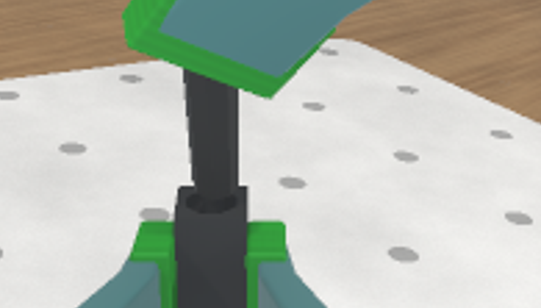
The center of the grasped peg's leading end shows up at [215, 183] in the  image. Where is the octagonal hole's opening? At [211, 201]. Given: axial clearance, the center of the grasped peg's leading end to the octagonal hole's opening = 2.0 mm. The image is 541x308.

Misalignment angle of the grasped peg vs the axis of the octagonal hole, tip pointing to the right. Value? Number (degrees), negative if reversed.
1
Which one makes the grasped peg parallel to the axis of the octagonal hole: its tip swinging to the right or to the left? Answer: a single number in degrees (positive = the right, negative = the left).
-1
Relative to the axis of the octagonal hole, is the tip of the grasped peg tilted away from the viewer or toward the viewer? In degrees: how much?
Away, 28°
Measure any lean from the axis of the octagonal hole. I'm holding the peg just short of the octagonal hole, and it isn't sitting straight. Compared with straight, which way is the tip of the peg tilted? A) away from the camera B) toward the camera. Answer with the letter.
A
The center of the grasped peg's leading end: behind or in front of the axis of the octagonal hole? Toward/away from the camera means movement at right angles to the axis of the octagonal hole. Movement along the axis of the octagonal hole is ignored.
Behind
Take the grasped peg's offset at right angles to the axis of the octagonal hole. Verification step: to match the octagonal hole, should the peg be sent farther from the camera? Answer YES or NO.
NO
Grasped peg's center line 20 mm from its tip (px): [211, 102]
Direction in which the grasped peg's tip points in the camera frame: [-0.02, 0.49, 0.87]
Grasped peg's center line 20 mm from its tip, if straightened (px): [212, 65]
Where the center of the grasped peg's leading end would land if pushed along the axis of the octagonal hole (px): [216, 193]
